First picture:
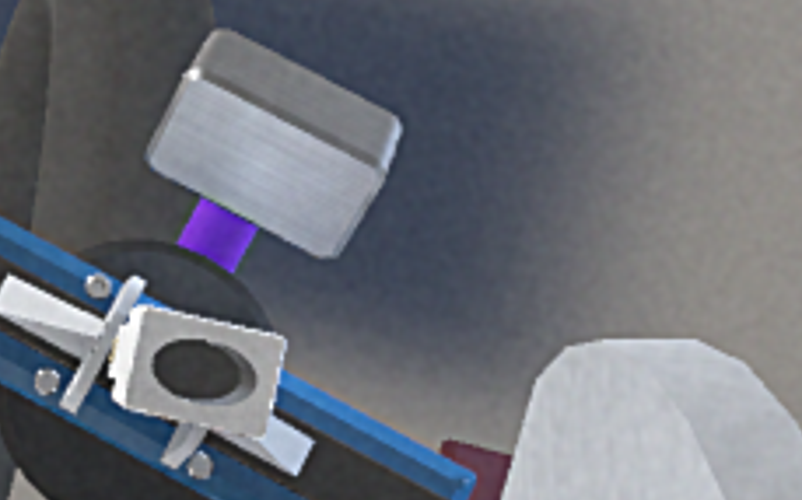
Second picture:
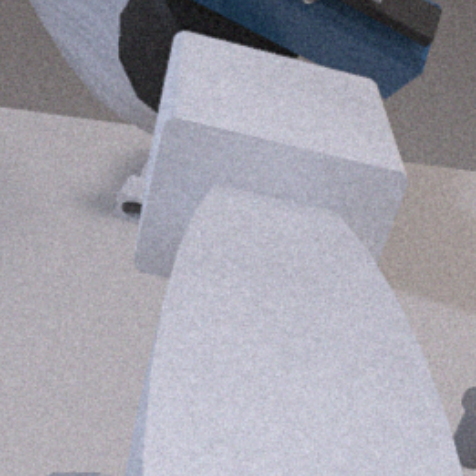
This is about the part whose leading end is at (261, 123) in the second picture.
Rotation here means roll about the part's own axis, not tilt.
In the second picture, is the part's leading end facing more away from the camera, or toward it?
away

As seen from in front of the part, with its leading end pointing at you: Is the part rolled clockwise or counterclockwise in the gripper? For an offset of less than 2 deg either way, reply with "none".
counterclockwise

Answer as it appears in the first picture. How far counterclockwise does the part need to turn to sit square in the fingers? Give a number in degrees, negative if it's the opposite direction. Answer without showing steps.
-16

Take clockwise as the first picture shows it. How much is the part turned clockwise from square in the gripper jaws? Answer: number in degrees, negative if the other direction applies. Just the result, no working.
-16

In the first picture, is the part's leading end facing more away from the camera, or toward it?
toward

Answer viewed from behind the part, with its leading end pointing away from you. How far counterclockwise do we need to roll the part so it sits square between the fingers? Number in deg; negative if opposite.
16
